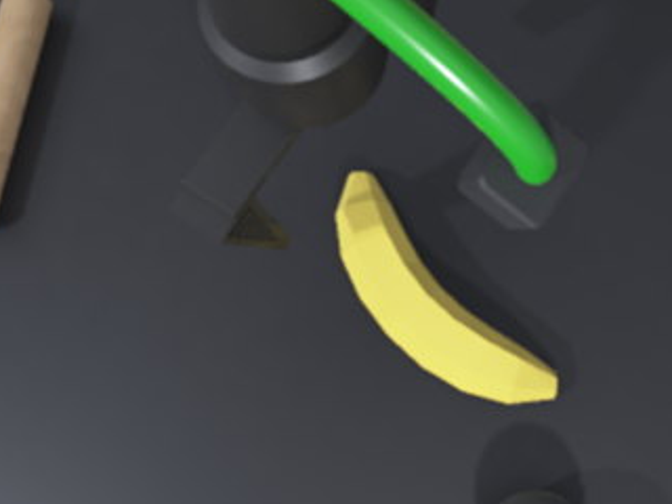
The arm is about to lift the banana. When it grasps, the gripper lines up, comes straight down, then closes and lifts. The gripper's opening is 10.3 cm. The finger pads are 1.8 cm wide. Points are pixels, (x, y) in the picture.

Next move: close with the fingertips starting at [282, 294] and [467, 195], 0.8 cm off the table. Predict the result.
It's held firmly, and lifts cleanly.
